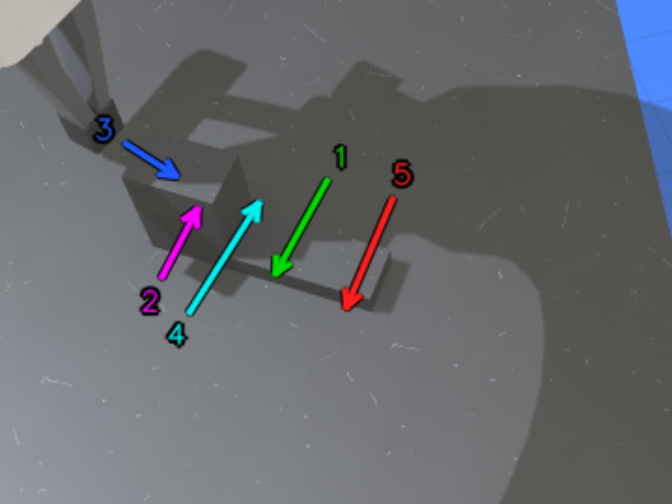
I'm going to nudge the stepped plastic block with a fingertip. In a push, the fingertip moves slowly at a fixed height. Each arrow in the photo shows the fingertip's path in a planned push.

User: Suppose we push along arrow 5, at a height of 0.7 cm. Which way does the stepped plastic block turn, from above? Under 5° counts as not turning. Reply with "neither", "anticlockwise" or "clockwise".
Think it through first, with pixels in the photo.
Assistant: The push goes from [392, 199] to [346, 307].
In the photo, it goes mostly down.
The center of mass is at [223, 217]. Projected to the push's height, it's at [230, 235].
The push's line passes right of the center of mass.
Pushing down, right of the center of mass, turns it clockwise.
Answer: clockwise
